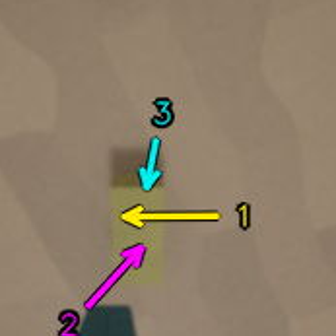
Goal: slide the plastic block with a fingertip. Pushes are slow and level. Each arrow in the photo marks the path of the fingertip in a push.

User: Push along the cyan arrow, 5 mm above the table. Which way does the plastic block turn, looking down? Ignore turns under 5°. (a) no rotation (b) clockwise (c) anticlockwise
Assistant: a
